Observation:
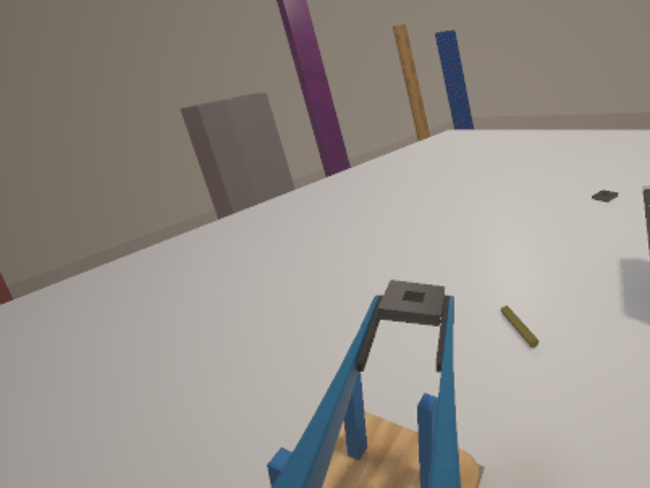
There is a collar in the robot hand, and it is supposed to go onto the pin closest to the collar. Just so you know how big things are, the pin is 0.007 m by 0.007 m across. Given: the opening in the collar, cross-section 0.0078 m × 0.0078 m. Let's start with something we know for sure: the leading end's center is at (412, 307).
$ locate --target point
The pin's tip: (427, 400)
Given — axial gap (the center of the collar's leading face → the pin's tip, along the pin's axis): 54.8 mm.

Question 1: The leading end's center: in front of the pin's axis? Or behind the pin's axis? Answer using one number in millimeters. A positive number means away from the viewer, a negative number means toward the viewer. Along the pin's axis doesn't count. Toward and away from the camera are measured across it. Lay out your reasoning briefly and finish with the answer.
Leading end at (412, 307), pin at (427, 400)
Gap along the axis ≈ 54.8 mm
Pushed straight on, it lands at (417, 415)
Its miss has a component of 13.3 px toward the viewer
Scale that way ≈ 2.13 px/mm
Offset = 13.3 / 2.13 = 6.2 mm
Answer: -6.2
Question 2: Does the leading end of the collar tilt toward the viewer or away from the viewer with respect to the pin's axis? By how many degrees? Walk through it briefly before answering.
If it were straight, the collar would be seen about 51° from end-on
It's seen about 61° from end-on
Its tail end leans 61 - 51 = 10° away from the viewer, so its leading end points toward the viewer
Answer: toward, 10 degrees
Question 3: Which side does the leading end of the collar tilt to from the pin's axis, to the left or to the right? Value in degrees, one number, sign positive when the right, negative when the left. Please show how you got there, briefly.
Leading end at (412, 307)
10 mm back along its center line: (415, 282)
If it were straight, that would be at (411, 285)
The difference has a component of 4.2 px to the right
At about 2.67 px/mm, that's 4.2 / 2.67 = 1.6 mm
Its tail end leans asin(1.6 / 10) = 9° that way, so its leading end points to the left
Answer: -9
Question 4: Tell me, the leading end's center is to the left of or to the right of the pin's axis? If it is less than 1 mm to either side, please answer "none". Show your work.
Leading end at (412, 307), pin at (427, 400)
Gap along the axis ≈ 54.8 mm
Pushed straight on, it lands at (417, 415)
Its miss has a component of 11.2 px to the left
Scale that way ≈ 2.36 px/mm
Offset = 11.2 / 2.36 = 4.7 mm
Answer: left
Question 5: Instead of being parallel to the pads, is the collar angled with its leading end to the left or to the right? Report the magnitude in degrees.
Unclear from this view: somewhere between 17 degrees left and 17 degrees right. I'd look again from closer, or from another side.
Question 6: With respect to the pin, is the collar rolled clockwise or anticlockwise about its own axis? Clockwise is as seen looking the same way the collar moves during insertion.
anticlockwise
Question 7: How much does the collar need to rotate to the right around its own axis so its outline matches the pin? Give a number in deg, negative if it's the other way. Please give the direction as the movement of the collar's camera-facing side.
-21
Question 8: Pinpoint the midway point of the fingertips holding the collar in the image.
(414, 298)
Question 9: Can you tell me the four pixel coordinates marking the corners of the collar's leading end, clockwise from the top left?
(389, 289), (444, 296), (439, 327), (376, 319)
